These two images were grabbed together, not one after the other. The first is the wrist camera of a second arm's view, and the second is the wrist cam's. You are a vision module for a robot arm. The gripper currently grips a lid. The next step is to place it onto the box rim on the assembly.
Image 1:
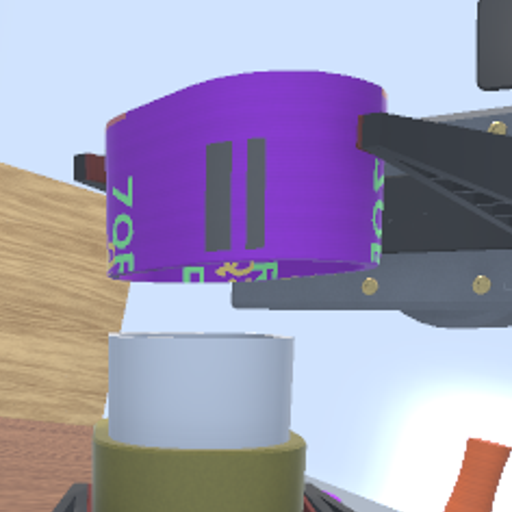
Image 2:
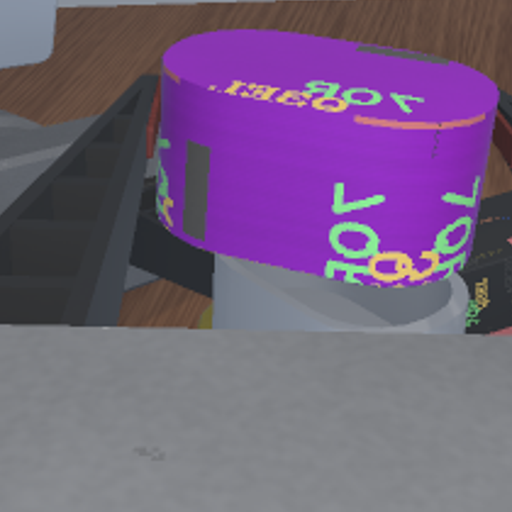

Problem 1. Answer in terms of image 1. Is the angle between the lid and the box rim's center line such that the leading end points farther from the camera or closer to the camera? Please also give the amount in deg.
2° closer
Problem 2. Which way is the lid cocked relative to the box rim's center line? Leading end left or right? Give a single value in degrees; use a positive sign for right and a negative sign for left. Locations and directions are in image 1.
1
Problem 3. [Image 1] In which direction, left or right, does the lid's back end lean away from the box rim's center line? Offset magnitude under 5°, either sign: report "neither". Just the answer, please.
neither
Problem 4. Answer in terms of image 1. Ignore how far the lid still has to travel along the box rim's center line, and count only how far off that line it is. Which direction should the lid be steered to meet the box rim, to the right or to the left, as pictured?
It should be steered to the left.
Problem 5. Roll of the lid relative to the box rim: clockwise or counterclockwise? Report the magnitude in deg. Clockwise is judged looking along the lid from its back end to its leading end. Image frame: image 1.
32° counterclockwise
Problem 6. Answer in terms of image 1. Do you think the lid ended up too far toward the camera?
No
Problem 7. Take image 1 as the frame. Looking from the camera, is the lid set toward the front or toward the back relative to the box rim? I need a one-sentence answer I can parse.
It is set toward the back.
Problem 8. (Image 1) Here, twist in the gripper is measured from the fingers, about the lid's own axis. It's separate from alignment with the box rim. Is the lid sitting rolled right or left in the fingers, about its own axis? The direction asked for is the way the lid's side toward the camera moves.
Left
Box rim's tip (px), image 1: (195, 335)
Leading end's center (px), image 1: (235, 273)
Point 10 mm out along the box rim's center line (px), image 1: (196, 283)
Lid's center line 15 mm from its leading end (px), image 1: (236, 194)
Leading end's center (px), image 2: (313, 219)
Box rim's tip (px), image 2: (337, 264)
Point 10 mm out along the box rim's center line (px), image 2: (340, 218)
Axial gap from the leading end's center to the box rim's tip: 12.1 mm
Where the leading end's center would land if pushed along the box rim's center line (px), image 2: (309, 276)
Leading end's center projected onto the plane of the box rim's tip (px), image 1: (233, 335)
